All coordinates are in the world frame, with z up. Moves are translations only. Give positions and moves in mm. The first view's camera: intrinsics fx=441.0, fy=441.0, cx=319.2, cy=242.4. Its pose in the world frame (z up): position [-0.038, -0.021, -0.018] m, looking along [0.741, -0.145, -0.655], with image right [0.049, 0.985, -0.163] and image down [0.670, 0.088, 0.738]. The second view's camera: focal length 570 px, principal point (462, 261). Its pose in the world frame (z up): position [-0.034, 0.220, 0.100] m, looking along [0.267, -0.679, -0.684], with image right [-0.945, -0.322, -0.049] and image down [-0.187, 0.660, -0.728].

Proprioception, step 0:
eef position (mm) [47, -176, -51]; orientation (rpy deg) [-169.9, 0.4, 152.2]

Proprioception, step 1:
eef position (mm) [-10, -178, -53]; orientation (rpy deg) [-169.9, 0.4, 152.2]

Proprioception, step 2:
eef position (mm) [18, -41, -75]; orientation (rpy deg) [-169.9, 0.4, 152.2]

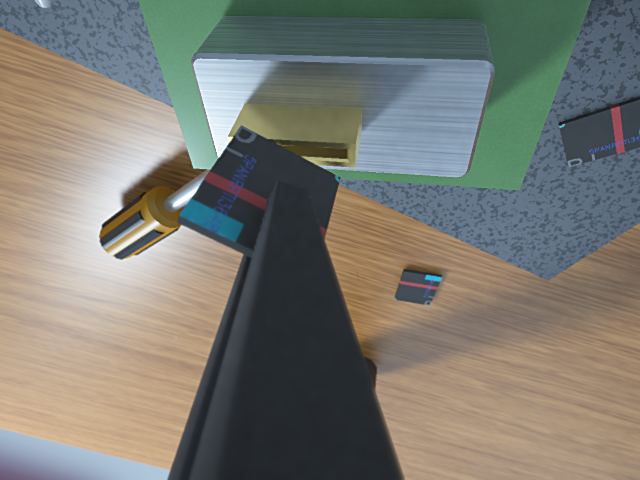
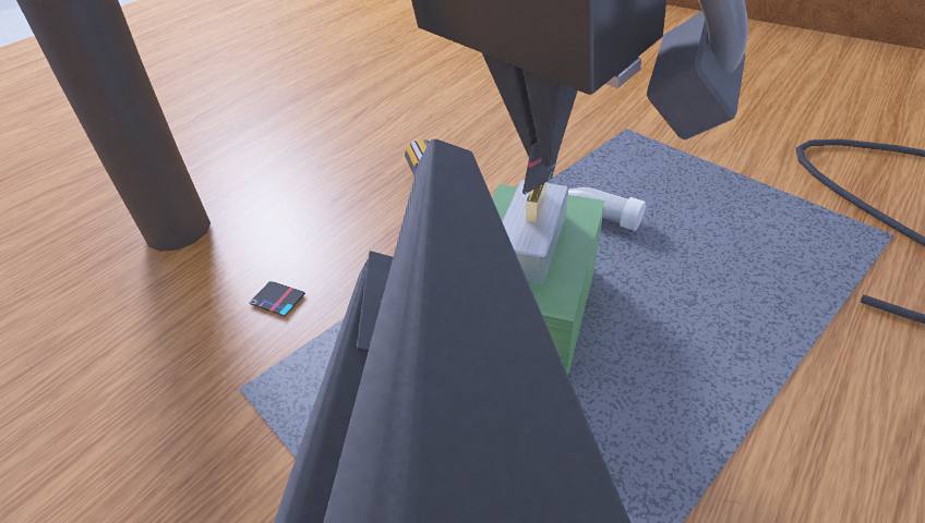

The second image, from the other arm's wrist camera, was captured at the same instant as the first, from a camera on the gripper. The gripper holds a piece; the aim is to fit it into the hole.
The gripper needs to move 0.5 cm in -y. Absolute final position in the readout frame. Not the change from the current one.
[18, -46, -75]
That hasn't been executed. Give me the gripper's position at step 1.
[-10, -178, -53]
